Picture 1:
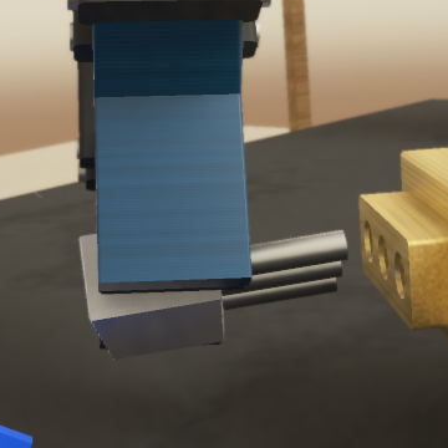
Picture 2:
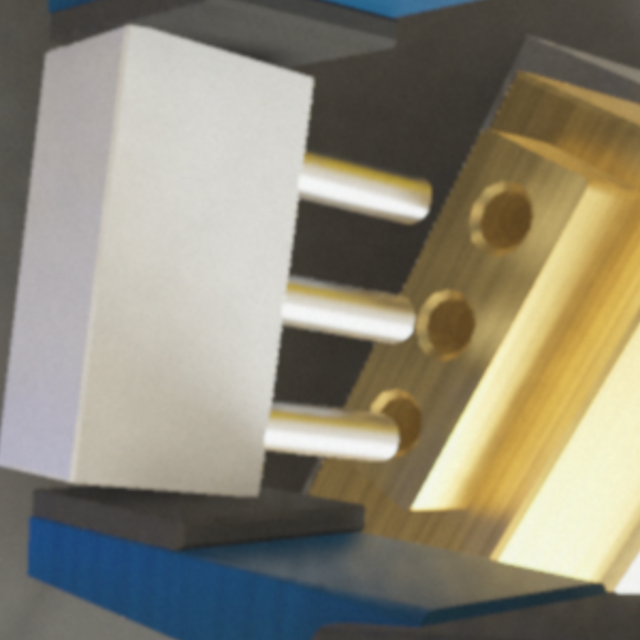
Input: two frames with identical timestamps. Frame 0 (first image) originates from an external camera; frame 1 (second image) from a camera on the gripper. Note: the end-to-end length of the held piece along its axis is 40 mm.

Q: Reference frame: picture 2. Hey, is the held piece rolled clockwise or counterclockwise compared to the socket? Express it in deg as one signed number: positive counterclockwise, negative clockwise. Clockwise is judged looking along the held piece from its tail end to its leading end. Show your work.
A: Across its leading end, its midline runs from [377, 458] to [415, 178]
Matched to the socket, that would run from [335, 438] to [464, 189]
So it's rolled about 27° counterclockwise
Final answer: +27

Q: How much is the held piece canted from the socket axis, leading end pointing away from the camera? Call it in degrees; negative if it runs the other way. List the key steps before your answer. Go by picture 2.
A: If it were straight, the held piece would be seen about 40° from end-on
It's seen about 45° from end-on
Its tail end leans 45 - 40 = 5° away from the camera, so its leading end points towards the camera
Final answer: -5

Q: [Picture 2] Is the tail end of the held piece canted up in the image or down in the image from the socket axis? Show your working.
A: Leading end at [396, 319]
30 mm back along its center line: [155, 275]
If it were straight, that would be at [168, 296]
The difference has a component of 20.3 px up in the image
At about 11.45 px/mm, that's 20.3 / 11.45 = 1.8 mm
Its tail end leans asin(1.8 / 30) = 3° that way, so its leading end points down in the image
Final answer: up

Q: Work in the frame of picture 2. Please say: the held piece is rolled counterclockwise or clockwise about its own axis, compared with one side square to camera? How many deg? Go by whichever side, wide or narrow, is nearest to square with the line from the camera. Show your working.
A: Across its leading end, its midline runs from [377, 458] to [415, 178]
Square to the camera, that would run from [365, 456] to [429, 178]
So it's rolled about 7° counterclockwise
Final answer: counterclockwise, 7 degrees

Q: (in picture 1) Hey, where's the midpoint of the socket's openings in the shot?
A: [383, 257]

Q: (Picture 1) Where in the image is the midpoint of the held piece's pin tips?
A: [339, 262]

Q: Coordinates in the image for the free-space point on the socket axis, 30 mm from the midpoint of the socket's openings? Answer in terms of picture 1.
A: [202, 272]

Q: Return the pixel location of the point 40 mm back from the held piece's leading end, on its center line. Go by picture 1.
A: [98, 302]

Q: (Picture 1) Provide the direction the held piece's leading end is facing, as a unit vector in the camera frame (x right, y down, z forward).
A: [0.99, -0.16, 0.03]

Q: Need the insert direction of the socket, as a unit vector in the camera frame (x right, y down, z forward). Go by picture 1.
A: [1.00, -0.07, 0.06]

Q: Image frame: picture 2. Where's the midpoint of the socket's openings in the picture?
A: [445, 325]

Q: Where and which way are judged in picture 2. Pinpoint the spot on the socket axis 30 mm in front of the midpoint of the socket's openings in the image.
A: [231, 304]

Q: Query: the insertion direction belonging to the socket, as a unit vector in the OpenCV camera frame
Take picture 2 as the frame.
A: [0.83, 0.01, 0.55]

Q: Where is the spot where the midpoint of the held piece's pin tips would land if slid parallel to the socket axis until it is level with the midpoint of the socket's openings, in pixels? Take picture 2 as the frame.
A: [443, 324]

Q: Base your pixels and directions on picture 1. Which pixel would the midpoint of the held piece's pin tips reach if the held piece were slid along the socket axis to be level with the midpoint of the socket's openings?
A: [383, 258]

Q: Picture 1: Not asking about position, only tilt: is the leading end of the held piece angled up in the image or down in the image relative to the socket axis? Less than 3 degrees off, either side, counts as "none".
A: up
